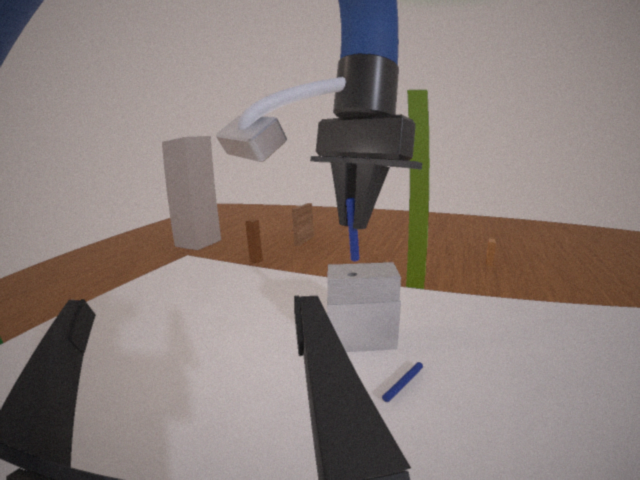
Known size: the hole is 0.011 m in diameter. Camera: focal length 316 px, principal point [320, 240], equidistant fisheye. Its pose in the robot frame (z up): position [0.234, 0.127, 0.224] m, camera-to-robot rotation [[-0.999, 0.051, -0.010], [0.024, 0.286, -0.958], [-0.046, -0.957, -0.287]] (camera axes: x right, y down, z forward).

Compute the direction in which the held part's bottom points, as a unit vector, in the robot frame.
[-0.05, 0.00, -1.00]
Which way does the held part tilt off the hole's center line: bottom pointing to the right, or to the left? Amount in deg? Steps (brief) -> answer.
Bottom at [355, 260]
50 mm back along its center line: [351, 213]
If it were straight, that would be at [354, 213]
The difference has a component of 2.5 px to the left
At about 1.0 px/mm, that's 2.5 / 1.0 = 2.5 mm
Its top leans asin(2.5 / 50) = 3° that way, so its bottom points to the right
So: 3 degrees right
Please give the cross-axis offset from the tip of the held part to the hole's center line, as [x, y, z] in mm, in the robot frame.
[3.0, -0.3, 0.0]
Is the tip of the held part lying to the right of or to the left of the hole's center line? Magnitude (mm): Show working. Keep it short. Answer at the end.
Bottom at [355, 260], hole at [352, 274]
Gap along the axis ≈ 16.0 mm
Pushed straight in, it lands at [355, 274]
Its miss has a component of 2.9 px to the right
Scale that way ≈ 0.94 px/mm
Offset = 2.9 / 0.94 = 3.1 mm
So: 3.1 mm right
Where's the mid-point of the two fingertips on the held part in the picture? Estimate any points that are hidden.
[352, 227]
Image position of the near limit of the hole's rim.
[352, 276]
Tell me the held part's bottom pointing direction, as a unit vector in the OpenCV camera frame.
[0.10, 0.95, 0.29]
